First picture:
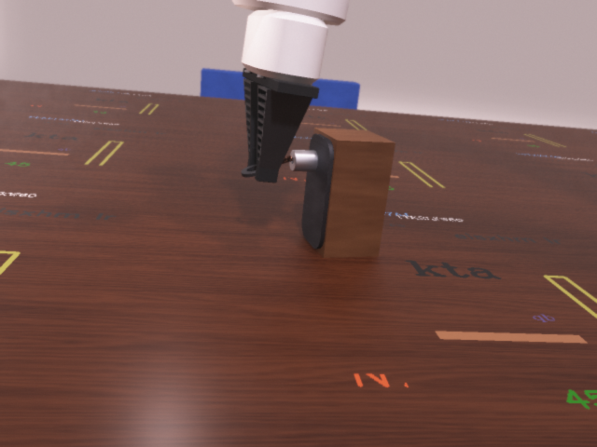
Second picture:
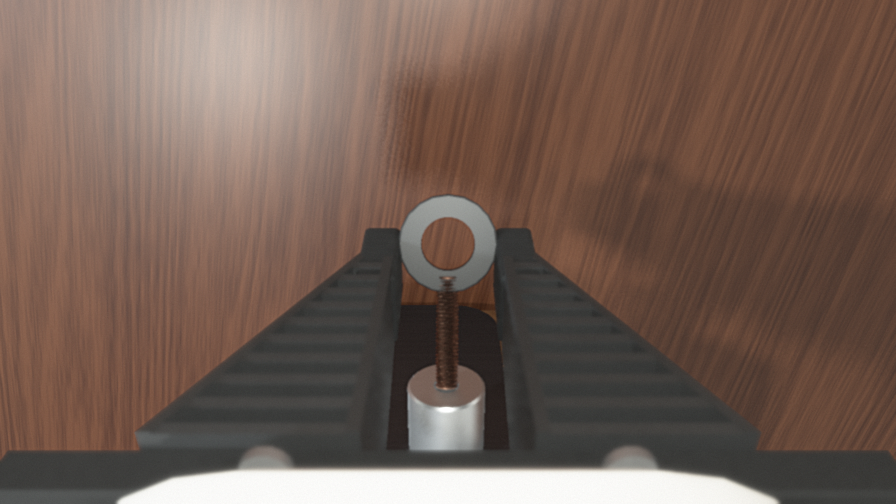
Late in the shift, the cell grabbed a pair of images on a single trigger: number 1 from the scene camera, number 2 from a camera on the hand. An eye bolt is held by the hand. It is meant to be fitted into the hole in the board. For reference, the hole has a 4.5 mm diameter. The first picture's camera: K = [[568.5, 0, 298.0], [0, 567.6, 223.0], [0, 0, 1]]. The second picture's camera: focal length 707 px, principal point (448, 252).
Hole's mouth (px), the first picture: (292, 160)
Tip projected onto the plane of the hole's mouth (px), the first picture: (292, 158)
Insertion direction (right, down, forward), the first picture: [0.95, -0.01, 0.31]
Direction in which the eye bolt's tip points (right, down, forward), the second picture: [-0.01, 0.99, 0.10]
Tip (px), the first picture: (291, 158)
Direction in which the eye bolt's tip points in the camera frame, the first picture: [0.93, -0.32, 0.18]

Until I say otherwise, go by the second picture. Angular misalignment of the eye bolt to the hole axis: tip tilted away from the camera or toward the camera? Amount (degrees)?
Toward, 20 degrees

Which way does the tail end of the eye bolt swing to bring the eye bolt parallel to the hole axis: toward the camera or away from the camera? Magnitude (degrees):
Toward, 20 degrees
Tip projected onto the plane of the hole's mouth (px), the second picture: (446, 390)
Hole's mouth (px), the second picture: (446, 385)
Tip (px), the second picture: (446, 386)

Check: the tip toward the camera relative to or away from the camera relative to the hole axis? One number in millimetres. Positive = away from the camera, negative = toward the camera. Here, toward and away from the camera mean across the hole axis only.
-1.5

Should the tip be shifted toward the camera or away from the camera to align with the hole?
Away
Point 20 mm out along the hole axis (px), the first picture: (261, 159)
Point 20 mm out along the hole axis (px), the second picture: (446, 285)
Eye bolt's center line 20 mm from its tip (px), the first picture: (261, 167)

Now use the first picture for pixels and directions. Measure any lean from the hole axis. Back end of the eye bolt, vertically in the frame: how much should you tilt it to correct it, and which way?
19°, up
